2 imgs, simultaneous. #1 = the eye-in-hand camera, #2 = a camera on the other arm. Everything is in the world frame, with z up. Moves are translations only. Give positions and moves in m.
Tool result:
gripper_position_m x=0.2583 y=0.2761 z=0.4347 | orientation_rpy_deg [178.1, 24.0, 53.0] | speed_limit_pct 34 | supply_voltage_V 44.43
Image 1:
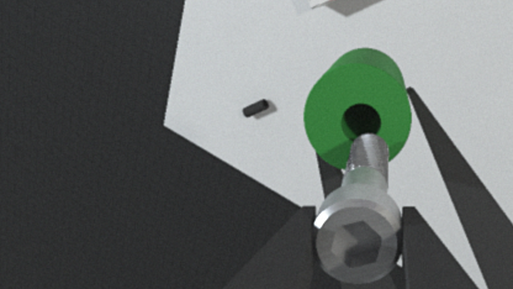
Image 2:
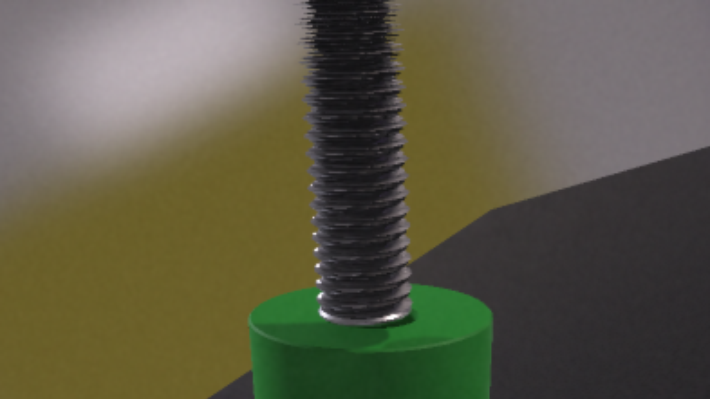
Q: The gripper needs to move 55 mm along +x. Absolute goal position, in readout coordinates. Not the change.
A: x=0.3133 y=0.2761 z=0.4347
